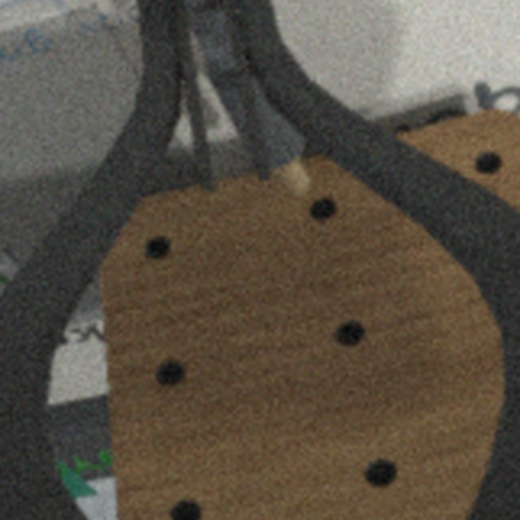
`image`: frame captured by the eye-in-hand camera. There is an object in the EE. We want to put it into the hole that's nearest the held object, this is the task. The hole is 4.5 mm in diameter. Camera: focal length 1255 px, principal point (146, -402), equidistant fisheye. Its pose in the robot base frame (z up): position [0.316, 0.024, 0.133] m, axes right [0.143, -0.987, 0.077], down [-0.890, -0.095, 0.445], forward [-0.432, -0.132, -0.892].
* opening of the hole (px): (323, 209)
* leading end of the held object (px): (299, 188)
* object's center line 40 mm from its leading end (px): (223, 42)
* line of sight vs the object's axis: 34°
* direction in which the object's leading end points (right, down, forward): [0.34, 0.81, 0.48]
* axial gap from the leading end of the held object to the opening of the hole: 5 mm
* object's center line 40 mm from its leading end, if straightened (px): (245, 26)
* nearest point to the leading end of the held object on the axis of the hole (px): (317, 192)
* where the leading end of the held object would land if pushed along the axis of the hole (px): (305, 204)
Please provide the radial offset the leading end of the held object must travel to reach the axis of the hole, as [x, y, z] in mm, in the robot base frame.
[1.0, -2.3, 1.7]
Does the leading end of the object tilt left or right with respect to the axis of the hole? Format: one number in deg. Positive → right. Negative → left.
5
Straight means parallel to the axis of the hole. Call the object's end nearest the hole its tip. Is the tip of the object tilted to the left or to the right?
The tip is tilted to the right.
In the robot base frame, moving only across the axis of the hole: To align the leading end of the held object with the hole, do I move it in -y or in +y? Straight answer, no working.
-y
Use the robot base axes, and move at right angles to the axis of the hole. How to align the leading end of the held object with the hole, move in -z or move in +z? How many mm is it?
+z, 2 mm
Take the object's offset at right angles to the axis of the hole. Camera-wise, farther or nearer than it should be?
Farther
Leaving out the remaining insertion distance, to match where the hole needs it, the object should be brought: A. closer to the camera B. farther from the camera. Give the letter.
A
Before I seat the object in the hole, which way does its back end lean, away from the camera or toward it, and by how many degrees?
Toward the camera, by 2 degrees.
